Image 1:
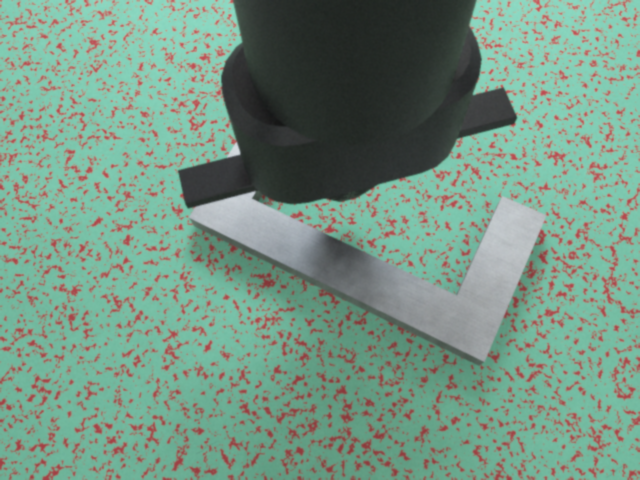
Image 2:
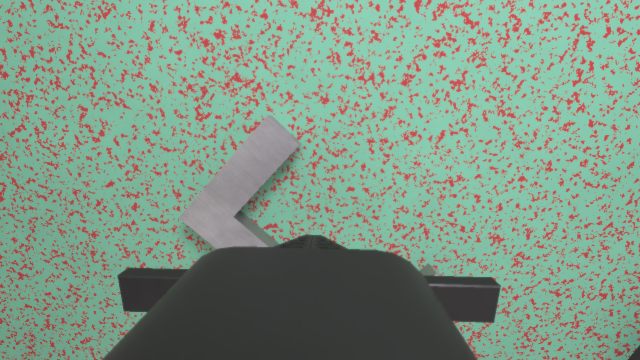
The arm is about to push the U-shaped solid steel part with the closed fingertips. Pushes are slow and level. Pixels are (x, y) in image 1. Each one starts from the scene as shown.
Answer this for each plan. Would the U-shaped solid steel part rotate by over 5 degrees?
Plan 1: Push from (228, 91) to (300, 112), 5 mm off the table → Yes.
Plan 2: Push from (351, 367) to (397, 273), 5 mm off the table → Yes.
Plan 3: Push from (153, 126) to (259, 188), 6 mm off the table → No.
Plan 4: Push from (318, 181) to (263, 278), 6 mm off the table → Yes.
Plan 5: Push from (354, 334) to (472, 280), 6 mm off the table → Yes.
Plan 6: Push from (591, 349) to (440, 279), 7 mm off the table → No.
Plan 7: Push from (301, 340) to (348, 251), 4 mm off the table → No.
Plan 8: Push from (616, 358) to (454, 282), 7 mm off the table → No.
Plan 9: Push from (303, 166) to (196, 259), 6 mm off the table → Yes.
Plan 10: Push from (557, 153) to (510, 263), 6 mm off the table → Yes.
